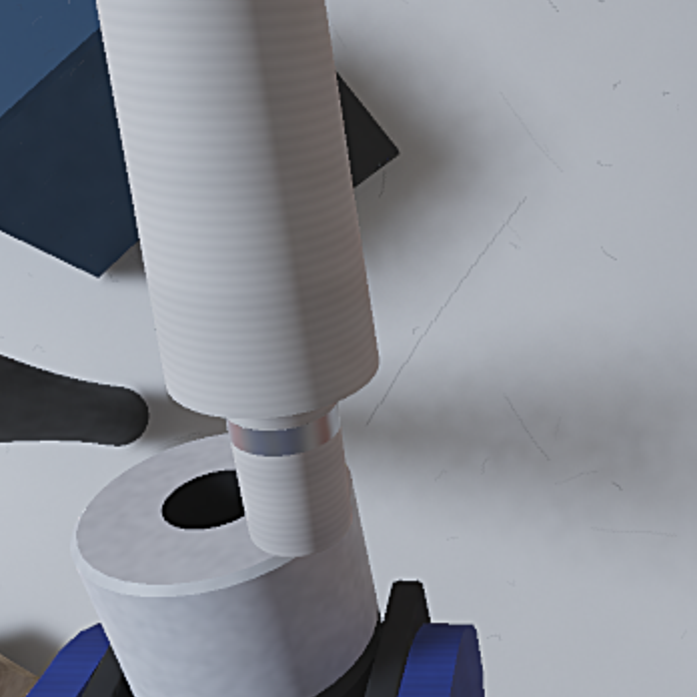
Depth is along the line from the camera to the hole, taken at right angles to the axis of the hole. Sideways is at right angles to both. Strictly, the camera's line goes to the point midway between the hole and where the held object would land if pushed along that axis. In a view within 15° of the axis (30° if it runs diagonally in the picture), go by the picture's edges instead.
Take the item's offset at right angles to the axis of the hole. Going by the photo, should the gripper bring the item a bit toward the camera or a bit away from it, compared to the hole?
A bit away from the camera, 6.8 mm.

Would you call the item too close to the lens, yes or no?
Yes

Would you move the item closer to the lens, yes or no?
No

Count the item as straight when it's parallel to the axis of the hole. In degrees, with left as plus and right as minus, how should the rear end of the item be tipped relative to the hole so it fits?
+4°

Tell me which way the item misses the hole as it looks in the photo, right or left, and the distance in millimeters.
Right, 3.5 millimeters
